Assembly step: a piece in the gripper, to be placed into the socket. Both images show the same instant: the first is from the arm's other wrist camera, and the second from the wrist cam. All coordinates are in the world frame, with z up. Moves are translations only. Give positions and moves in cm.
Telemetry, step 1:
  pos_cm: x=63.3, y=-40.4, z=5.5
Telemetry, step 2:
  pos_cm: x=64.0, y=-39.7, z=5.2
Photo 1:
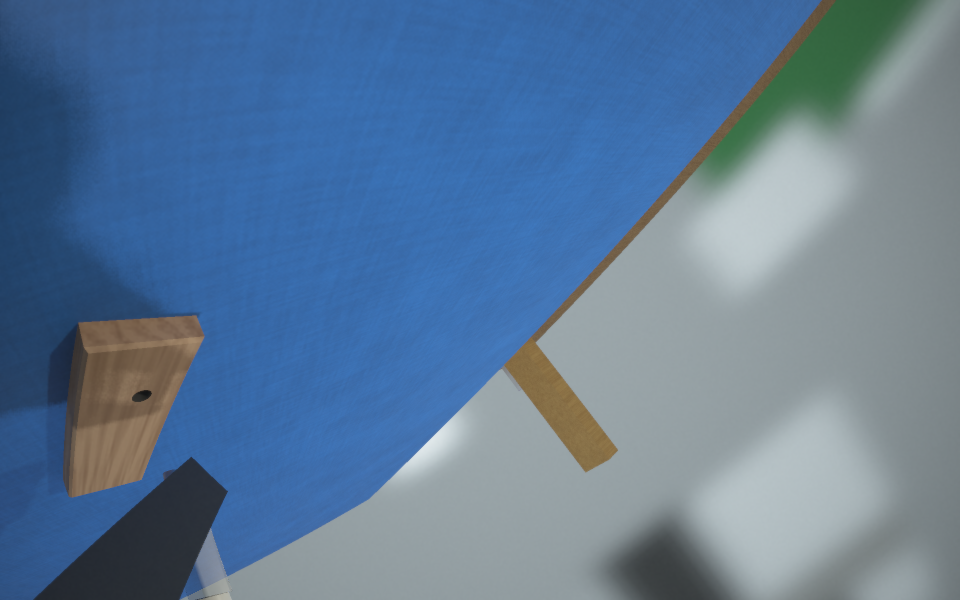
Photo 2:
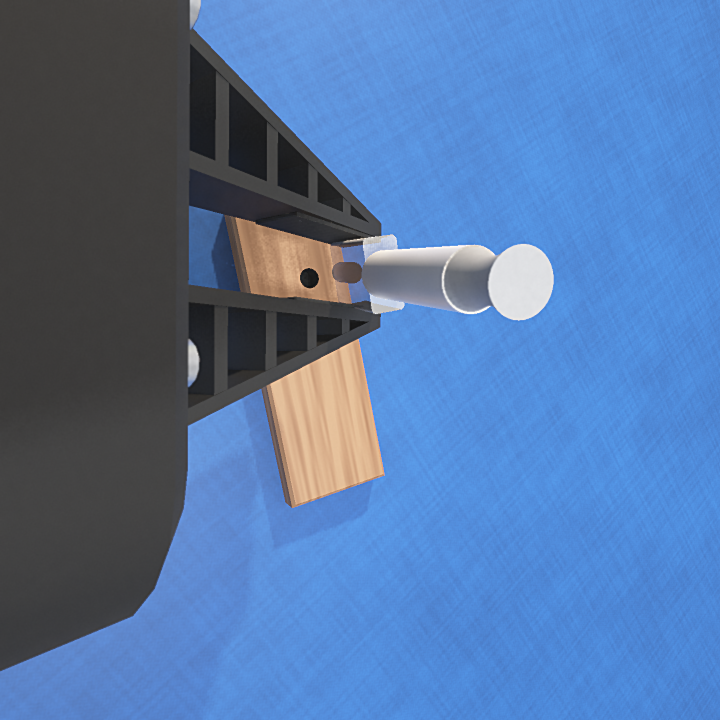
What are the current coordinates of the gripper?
x=64.0, y=-39.7, z=5.2

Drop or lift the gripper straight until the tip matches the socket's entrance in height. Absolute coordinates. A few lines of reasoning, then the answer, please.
Now at x=64.0, y=-39.7, z=5.2
Move by x=0.0, y=0.0, z=-1.8
x: 64.0 + 0.0 = 64.0
y: -39.7 + 0.0 = -39.7
z: 5.2 - 1.8 = 3.4
Final answer: x=64.0, y=-39.7, z=3.4
